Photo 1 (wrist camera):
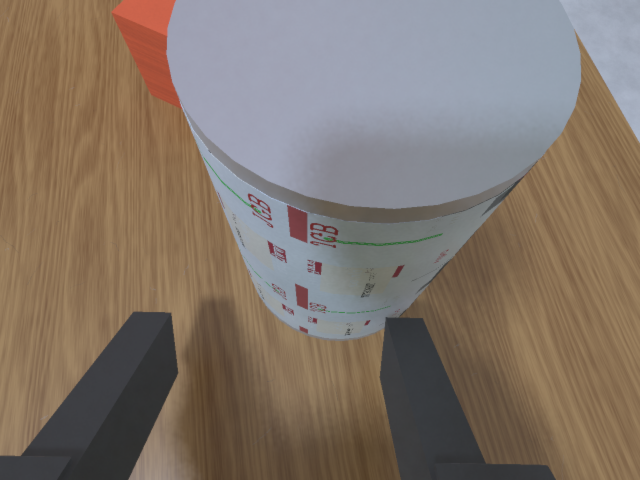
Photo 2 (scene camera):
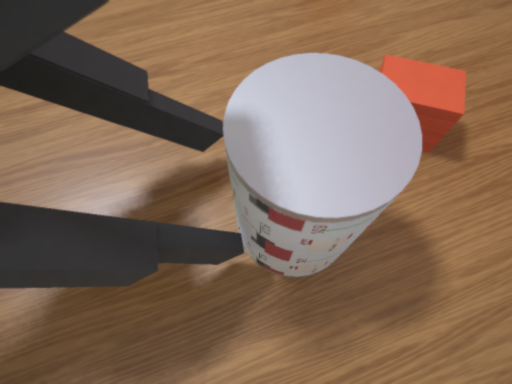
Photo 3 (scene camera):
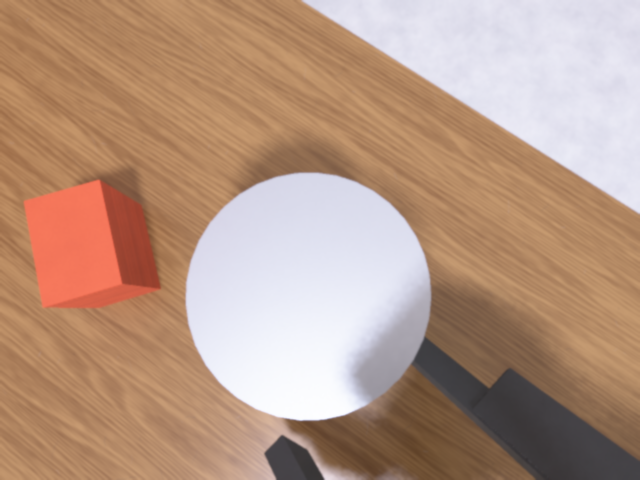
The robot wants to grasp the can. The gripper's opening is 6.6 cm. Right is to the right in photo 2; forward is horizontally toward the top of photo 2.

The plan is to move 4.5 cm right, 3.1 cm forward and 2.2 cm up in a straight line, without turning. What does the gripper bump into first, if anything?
The can
